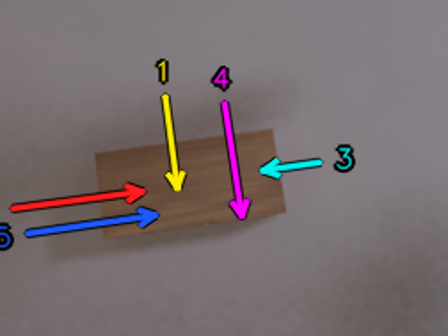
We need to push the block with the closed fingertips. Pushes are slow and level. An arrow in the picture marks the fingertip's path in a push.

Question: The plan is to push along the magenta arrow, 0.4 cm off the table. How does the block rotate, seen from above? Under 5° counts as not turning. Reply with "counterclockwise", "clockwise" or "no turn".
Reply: clockwise
